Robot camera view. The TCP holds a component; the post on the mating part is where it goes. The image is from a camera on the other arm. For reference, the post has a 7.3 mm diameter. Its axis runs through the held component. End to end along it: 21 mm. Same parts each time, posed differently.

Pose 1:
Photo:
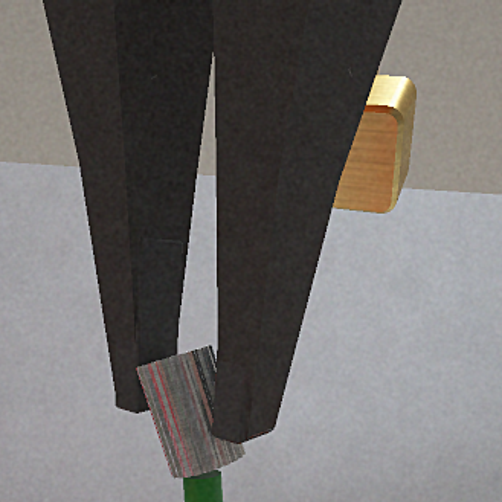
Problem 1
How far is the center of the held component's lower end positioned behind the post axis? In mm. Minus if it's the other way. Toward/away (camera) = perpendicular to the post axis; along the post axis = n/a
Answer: -1.8
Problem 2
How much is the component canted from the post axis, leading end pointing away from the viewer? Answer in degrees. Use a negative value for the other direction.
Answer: -2

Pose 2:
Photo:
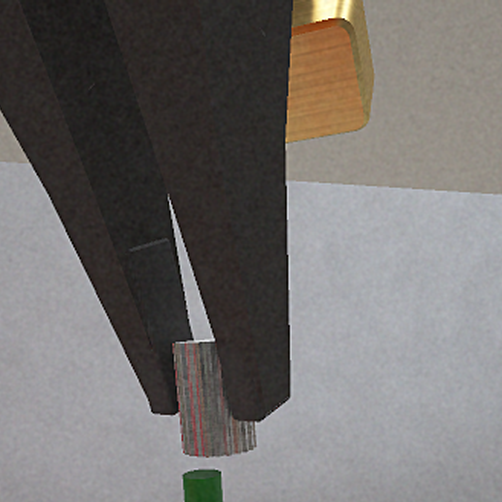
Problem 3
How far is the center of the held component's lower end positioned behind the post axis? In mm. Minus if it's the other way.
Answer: 2.8
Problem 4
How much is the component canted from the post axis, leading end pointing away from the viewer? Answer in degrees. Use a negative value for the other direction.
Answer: 0

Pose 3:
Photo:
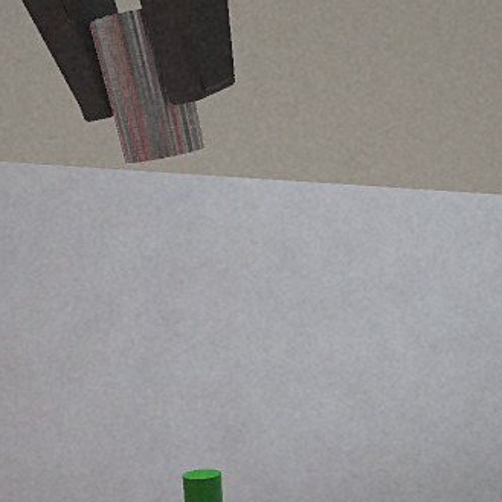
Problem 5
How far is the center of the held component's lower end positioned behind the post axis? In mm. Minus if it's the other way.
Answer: 2.4
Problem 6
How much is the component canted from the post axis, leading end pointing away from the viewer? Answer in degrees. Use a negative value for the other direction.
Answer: 18

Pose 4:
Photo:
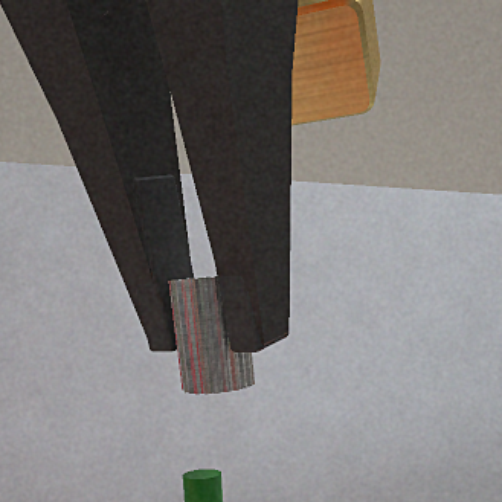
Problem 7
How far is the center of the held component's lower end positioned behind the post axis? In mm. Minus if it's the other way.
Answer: 5.9
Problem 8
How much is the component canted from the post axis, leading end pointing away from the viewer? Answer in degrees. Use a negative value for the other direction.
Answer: 4

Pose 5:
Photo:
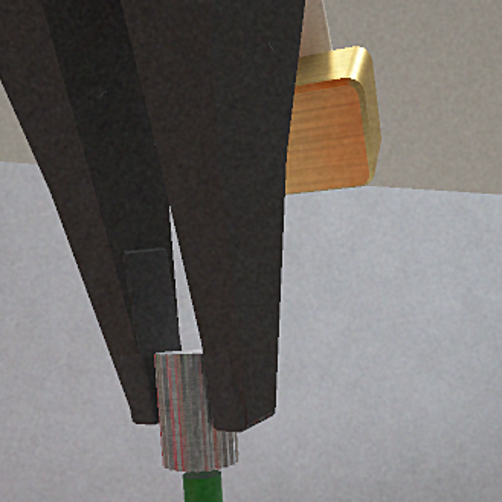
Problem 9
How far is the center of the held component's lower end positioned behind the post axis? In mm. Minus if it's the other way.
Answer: 0.0
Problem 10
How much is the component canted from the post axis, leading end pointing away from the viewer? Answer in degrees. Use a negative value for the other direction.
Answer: 0

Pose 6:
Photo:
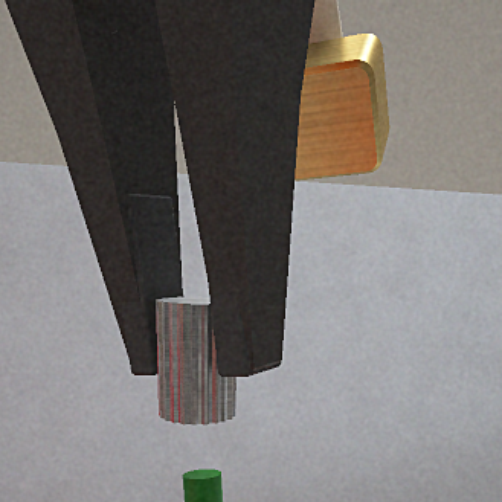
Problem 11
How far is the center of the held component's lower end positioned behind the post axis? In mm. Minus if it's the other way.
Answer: 0.0
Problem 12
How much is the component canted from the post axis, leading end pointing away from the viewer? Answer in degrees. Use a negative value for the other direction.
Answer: 7

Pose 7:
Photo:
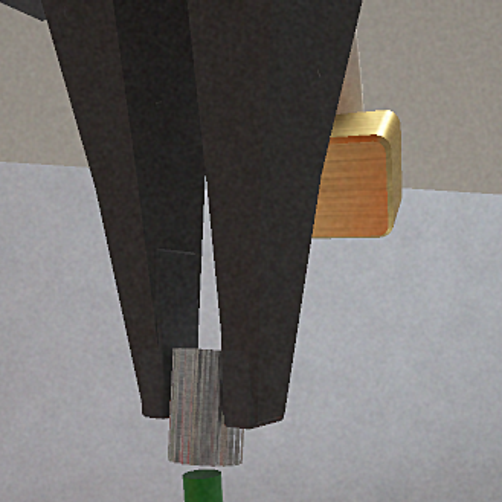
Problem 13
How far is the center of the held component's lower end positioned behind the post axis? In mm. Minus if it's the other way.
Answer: 1.4
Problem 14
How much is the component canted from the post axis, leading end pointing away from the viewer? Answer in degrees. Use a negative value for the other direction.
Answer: -5

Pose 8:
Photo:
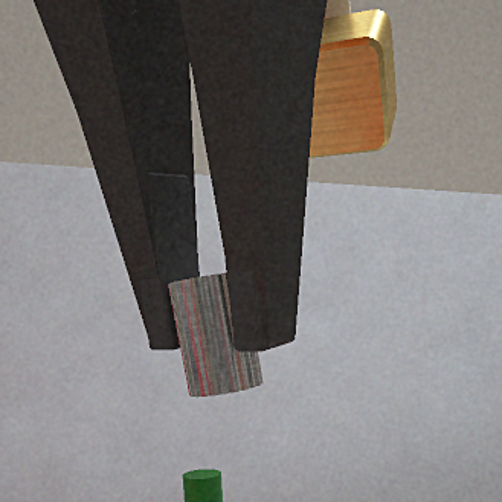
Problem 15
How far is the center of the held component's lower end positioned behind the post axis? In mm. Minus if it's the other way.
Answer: 2.6
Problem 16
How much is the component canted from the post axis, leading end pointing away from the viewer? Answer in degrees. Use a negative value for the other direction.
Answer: 1
